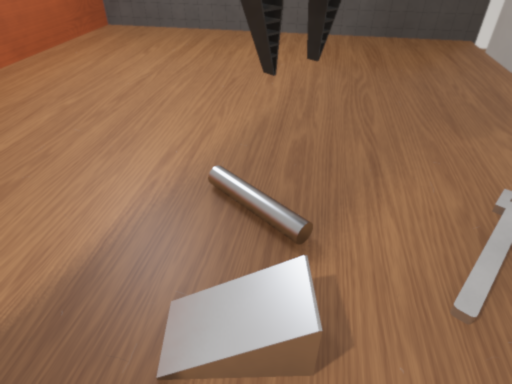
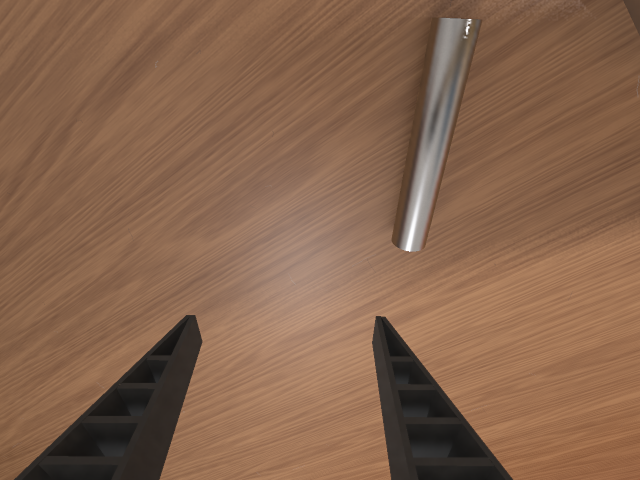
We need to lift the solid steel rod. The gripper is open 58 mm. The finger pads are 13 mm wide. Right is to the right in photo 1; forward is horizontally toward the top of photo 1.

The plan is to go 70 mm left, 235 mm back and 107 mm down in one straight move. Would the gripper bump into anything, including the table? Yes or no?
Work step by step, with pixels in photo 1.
Path of the gripper's tip: (292, 66) to (191, 383)
Height above the table: 117 mm to 10 mm
After 215 mm, a finger hits the steel wedge at (259, 271).
Answer: Yes
